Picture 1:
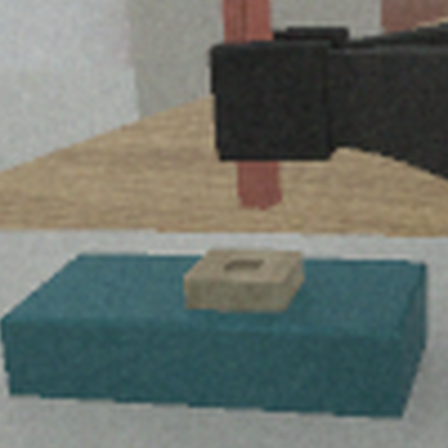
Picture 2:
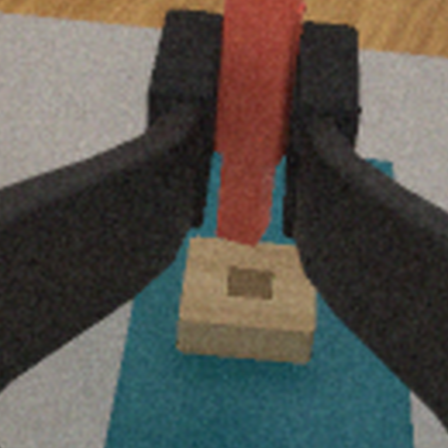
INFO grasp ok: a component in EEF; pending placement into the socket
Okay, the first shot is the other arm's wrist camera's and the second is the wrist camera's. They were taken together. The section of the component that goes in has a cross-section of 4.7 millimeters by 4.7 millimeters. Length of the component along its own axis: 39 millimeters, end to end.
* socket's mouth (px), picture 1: (244, 264)
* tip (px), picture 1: (260, 204)
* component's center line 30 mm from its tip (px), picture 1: (246, 8)
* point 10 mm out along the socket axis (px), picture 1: (239, 203)
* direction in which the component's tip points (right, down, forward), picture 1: [0.09, 0.89, 0.44]
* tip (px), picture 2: (242, 231)
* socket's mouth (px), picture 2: (250, 282)
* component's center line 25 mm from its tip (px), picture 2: (261, 36)
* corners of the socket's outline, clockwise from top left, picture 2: (229, 266), (273, 270), (272, 299), (226, 294)
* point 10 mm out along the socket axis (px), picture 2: (257, 214)
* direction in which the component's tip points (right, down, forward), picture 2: [-0.10, 0.85, 0.52]
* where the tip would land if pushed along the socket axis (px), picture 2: (235, 301)
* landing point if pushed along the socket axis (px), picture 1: (264, 268)

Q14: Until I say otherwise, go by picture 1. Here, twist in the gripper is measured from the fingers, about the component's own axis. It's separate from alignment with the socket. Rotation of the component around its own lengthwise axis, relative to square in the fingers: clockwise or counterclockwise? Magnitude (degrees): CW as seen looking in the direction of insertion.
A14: Unclear from this view: probably between 30 degrees clockwise and 0 degrees. I'd look again from closer, or from another side.

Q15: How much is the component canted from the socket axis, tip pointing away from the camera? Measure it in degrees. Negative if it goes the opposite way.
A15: 0

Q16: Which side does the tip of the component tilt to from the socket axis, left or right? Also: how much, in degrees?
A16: 0 degrees

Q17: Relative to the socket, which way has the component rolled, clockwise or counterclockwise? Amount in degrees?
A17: Unclear from this view: somewhere between 22 degrees clockwise and 8 degrees counterclockwise. A closer look or another angle would help.

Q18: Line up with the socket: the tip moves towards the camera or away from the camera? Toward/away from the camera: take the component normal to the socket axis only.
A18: away

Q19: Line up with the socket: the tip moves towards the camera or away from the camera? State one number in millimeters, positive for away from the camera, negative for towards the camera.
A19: 2

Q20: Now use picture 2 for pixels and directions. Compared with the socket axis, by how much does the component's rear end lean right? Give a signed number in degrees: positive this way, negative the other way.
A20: 0
